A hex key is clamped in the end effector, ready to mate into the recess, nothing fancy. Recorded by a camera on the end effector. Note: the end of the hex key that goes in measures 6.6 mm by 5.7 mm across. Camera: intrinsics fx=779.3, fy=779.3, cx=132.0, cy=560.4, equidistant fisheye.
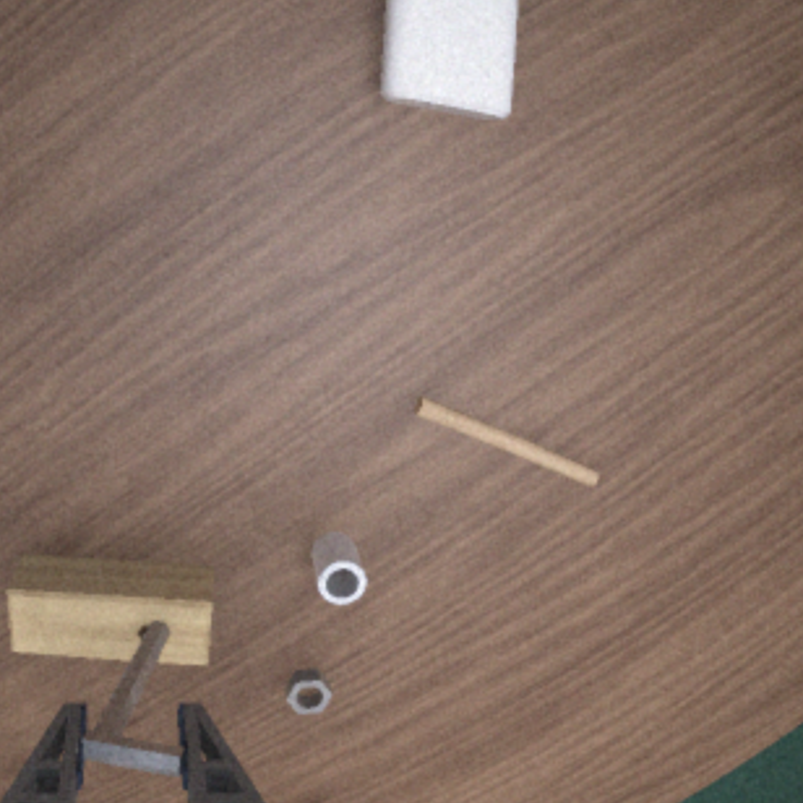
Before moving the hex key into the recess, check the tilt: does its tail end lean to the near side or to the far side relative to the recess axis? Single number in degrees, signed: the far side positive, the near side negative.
0

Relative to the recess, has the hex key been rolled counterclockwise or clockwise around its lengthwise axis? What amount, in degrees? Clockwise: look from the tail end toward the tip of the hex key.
Can't tell exactly from this view: probably between 19° clockwise and 12° counterclockwise. A closer look or another angle would help.

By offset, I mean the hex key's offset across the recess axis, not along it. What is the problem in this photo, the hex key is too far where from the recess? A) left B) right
B

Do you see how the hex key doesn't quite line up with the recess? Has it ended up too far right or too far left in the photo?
It's ended up too far right.

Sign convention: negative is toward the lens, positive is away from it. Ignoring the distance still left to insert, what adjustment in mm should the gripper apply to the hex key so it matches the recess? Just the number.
4.0

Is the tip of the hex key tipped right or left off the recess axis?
Right

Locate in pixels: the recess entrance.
(149, 634)

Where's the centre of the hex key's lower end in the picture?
(159, 629)

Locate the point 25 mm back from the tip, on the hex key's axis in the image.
(134, 679)

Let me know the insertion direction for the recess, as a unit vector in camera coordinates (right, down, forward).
[0.10, -0.46, 0.88]

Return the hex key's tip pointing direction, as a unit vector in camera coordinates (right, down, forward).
[0.28, -0.42, 0.86]

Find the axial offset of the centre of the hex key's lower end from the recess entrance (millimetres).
3.3

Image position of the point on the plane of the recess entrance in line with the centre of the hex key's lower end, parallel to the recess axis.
(160, 623)

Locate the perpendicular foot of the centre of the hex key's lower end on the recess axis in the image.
(148, 640)
